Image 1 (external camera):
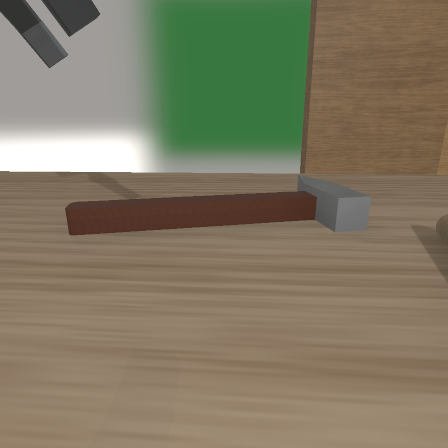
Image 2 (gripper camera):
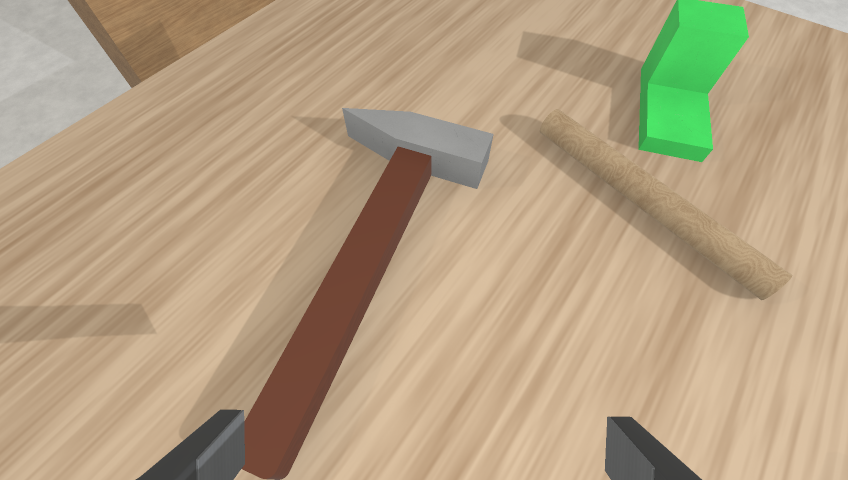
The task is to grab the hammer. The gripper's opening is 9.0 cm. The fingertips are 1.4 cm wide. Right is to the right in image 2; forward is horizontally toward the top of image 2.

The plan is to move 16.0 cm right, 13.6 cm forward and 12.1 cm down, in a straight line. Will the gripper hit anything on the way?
Yes.

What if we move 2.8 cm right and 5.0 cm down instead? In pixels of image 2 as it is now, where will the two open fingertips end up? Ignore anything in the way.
(376, 452) and (632, 456)

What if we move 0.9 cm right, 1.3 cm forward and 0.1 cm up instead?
(288, 380) and (630, 386)
